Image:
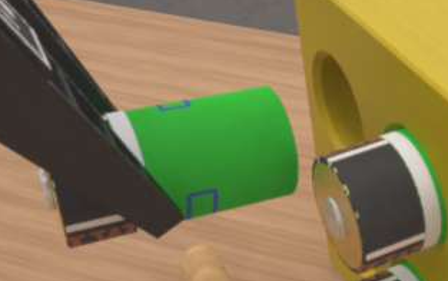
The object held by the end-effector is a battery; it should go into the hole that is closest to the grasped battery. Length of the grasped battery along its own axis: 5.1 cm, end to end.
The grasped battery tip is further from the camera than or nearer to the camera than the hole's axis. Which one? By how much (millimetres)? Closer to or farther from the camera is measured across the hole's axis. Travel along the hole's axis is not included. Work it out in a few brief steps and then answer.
Tip at [278, 140], hole at [337, 109]
Gap along the axis ≈ 17.8 mm
Pushed straight in, it lands at [346, 119]
Its miss has a component of 6.2 px nearer to the camera
Scale that way ≈ 1.31 px/mm
Offset = 6.2 / 1.31 = 4.7 mm
So: nearer, 4.7 mm
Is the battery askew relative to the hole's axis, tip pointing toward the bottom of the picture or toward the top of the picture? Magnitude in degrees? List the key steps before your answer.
Tip at [278, 140]
50 mm back along its center line: [50, 188]
If it were straight, that would be at [57, 209]
The difference has a component of 22.0 px toward the top of the picture
At about 4.87 px/mm, that's 22.0 / 4.87 = 4.5 mm
Its rear end leans asin(4.5 / 50) = 5° that way, so its tip points toward the bottom of the picture
So: down, 5°
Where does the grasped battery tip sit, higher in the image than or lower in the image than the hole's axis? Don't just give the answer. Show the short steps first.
Tip at [278, 140], hole at [337, 109]
Gap along the axis ≈ 17.8 mm
Pushed straight in, it lands at [346, 119]
Its miss has a component of 11.9 px toward the bottom of the picture
Scale that way ≈ 4.14 px/mm
Offset = 11.9 / 4.14 = 2.9 mm
So: lower
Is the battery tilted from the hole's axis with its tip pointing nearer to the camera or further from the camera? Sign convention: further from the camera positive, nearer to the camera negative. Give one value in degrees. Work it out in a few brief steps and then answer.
If it were straight, the battery would be seen about 76° from end-on
It's seen about 73° from end-on
Its rear end leans 76 - 73 = 3° nearer to the camera, so its tip points further from the camera
So: 3
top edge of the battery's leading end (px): [265, 85]
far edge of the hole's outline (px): [322, 114]
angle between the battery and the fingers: 62°
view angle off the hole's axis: 71°
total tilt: 6°
